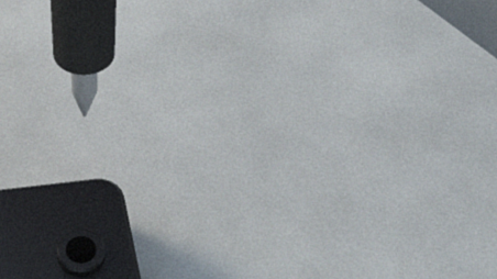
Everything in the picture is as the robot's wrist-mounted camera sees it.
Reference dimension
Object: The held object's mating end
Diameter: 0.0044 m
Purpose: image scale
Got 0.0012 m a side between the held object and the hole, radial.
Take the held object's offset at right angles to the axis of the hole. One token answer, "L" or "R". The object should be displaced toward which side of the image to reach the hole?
L
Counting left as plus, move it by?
1 mm
